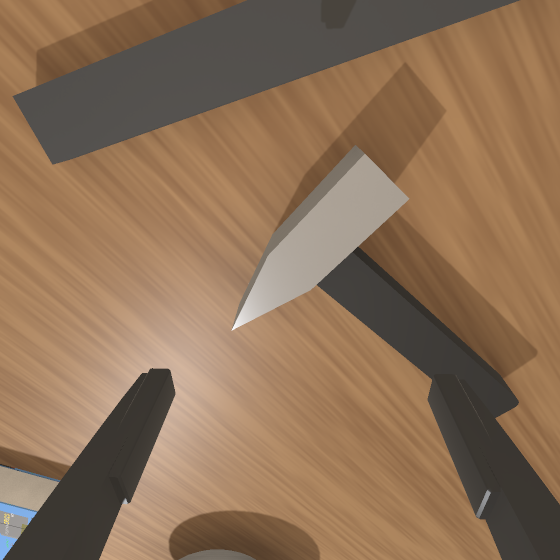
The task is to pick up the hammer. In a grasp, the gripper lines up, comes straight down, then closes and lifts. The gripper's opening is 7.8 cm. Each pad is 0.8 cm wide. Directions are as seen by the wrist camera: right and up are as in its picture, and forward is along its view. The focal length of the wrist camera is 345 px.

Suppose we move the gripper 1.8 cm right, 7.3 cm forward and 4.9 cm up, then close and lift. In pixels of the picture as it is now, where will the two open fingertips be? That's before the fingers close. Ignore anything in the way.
(251, 246) and (403, 246)

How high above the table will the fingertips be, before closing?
1.3 cm

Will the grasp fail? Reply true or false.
false
